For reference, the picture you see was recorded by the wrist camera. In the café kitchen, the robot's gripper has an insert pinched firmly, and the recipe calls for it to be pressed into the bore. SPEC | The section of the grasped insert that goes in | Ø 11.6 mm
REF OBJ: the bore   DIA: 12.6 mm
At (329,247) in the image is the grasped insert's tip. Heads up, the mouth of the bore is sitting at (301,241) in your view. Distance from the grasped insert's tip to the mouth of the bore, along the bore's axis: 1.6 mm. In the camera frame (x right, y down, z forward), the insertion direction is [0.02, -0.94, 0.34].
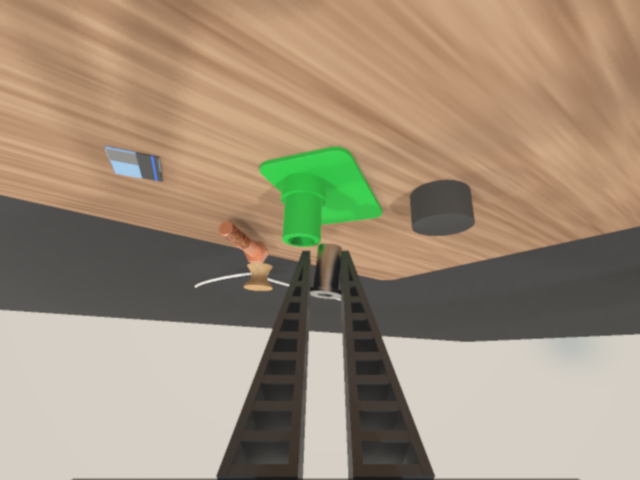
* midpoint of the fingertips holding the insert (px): (325,264)
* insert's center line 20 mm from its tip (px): (325,288)
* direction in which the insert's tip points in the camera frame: [0.10, -0.93, 0.35]
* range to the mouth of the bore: 16.0 cm
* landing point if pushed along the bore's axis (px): (330,244)
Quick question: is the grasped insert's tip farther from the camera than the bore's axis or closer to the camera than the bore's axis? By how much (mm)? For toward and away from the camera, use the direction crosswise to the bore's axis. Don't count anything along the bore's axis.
farther, 3 mm
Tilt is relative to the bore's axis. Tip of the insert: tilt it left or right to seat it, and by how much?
Left by 4°
